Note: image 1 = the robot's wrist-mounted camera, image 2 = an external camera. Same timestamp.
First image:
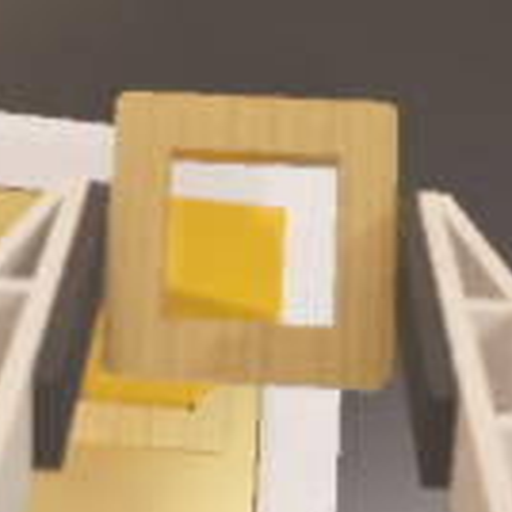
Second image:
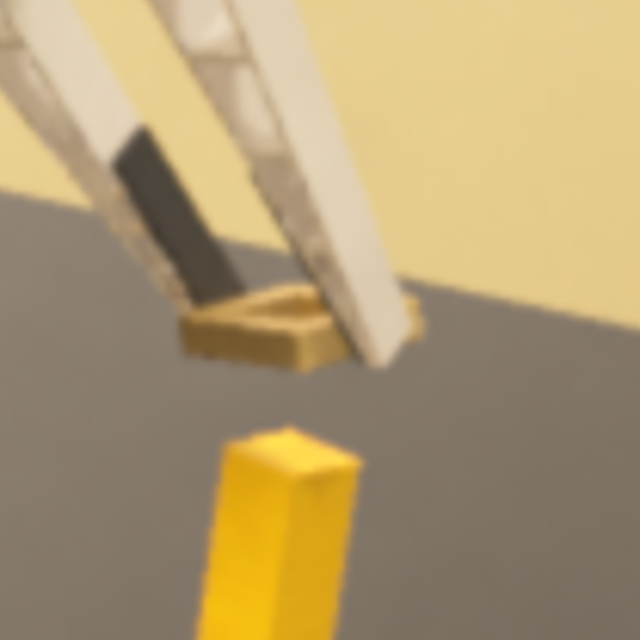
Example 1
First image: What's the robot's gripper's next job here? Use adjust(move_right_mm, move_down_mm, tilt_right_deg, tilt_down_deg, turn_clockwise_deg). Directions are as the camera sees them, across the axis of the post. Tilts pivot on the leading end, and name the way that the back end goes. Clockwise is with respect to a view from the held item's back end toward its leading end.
adjust(0.0, -1.7, 12, -3, 1)
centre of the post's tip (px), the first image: (216, 266)
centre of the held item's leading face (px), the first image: (251, 246)
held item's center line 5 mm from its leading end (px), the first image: (251, 237)
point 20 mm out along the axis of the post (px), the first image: (257, 223)
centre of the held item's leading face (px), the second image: (300, 346)
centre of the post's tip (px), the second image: (292, 453)
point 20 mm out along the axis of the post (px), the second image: (310, 327)
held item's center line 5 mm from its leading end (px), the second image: (298, 314)
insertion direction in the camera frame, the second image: [-0.10, 0.91, 0.40]
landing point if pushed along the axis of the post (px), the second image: (285, 454)
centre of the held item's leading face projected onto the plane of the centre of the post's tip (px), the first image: (216, 282)
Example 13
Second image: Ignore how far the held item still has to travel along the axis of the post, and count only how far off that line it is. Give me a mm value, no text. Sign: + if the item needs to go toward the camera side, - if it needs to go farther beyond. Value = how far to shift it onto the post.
-1.3
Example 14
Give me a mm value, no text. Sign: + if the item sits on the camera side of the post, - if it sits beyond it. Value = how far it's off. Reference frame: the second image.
1.3
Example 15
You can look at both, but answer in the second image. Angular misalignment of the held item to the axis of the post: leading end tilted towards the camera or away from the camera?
towards
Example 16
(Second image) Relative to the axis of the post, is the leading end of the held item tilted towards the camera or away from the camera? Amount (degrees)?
towards, 5.0°
